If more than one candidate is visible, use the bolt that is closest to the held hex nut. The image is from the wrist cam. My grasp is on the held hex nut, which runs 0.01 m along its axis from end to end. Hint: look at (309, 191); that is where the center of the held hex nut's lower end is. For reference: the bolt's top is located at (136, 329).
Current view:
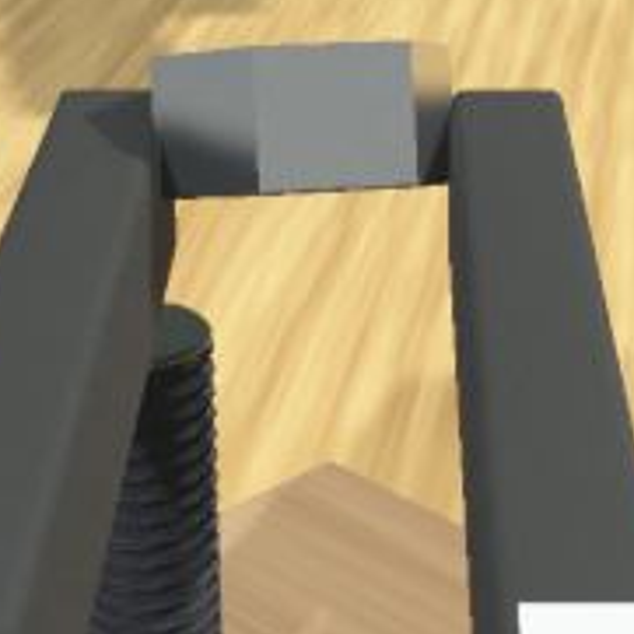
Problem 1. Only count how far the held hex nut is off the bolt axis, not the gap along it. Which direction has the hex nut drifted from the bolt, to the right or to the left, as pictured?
It has drifted to the right.
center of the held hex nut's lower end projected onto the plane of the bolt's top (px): (312, 355)
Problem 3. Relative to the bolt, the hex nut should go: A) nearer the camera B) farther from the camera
B
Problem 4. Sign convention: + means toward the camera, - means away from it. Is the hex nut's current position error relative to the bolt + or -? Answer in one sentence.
The error is +.
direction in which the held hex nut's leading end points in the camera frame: [0.05, 1.00, 0.01]
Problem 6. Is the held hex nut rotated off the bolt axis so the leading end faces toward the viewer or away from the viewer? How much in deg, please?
21 degrees toward
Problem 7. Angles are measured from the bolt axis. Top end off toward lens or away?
away
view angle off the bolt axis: 65 degrees
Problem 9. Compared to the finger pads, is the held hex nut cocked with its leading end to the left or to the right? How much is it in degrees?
3 degrees right
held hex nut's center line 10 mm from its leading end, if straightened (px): (308, 60)
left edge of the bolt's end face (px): (60, 332)
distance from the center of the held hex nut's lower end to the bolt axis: 14.3 mm
